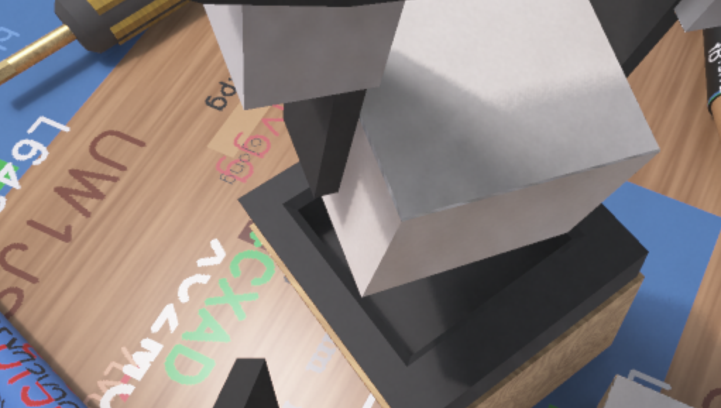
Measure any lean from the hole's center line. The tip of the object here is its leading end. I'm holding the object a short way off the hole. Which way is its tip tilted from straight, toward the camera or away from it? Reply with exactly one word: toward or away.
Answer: away
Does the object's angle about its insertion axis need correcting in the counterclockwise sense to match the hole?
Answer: Yes.
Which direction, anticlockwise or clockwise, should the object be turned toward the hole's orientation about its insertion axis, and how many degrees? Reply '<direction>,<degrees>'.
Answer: anticlockwise,13
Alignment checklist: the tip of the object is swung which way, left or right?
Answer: left
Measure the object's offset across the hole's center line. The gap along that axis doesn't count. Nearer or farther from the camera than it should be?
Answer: nearer
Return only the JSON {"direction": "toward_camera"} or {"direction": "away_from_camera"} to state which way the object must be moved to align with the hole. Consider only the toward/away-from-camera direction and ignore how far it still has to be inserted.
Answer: {"direction": "away_from_camera"}
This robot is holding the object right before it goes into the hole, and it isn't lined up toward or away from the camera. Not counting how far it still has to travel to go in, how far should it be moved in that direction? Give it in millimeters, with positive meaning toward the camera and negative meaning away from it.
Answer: -2.3 mm
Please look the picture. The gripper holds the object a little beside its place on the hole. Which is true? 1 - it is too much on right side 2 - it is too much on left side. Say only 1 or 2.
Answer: 1
